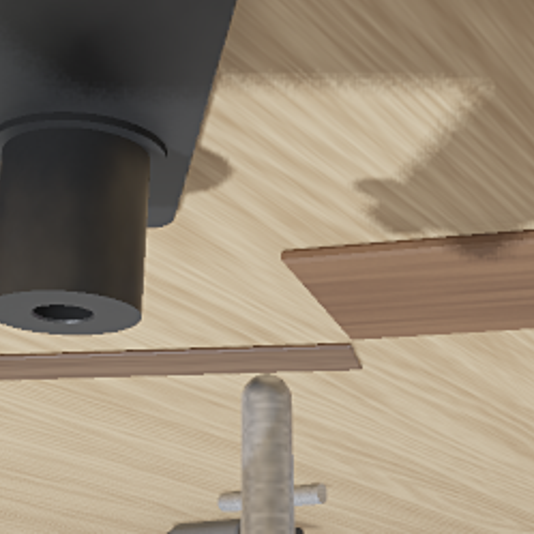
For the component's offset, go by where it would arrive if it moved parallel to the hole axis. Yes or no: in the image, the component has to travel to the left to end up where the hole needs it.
Yes
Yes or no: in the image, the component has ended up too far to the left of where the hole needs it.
No
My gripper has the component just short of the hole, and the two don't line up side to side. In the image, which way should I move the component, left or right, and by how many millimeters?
Left, 23 mm
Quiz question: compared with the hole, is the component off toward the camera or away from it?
Toward it
